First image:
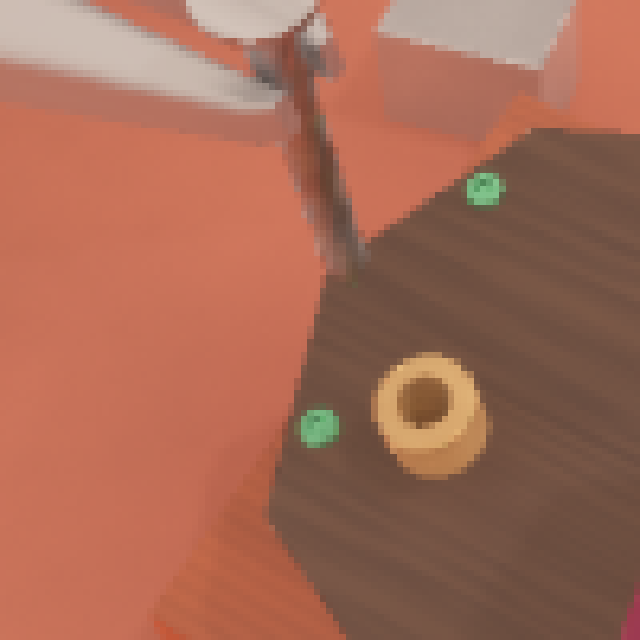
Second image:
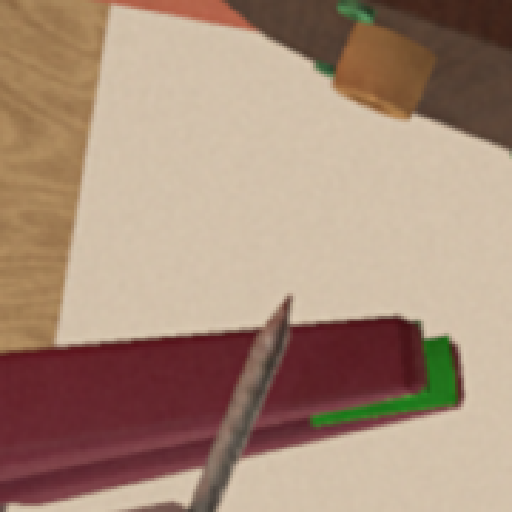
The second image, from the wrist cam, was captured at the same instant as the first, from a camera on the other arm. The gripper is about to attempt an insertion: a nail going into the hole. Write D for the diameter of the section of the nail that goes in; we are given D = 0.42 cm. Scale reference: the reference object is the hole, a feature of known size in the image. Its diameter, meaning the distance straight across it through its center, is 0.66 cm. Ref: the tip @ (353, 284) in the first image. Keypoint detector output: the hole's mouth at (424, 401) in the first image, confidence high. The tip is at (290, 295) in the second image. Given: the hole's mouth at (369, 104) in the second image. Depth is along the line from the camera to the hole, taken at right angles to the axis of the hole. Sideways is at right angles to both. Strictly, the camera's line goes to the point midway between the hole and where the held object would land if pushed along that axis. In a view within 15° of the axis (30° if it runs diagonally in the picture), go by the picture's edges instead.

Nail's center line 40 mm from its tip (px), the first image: (277, 57)
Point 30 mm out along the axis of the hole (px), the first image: (361, 281)
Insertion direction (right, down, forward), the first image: [0.06, 0.49, 0.87]
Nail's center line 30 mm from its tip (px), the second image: (213, 484)
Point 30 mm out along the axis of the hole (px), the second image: (286, 305)
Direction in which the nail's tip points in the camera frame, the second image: [0.38, -0.89, -0.24]
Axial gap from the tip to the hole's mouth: 0.0283 m
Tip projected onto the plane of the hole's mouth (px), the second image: (370, 103)
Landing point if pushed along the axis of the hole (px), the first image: (413, 396)
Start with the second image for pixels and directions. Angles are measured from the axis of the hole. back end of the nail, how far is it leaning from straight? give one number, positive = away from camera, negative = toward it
+7°
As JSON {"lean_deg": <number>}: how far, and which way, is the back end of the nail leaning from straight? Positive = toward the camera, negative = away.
{"lean_deg": -7}
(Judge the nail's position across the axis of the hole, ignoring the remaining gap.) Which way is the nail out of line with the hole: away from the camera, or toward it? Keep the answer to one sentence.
It is out of line toward the camera.
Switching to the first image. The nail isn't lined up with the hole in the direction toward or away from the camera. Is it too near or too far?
Too far
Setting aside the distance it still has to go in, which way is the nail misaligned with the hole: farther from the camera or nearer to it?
Farther
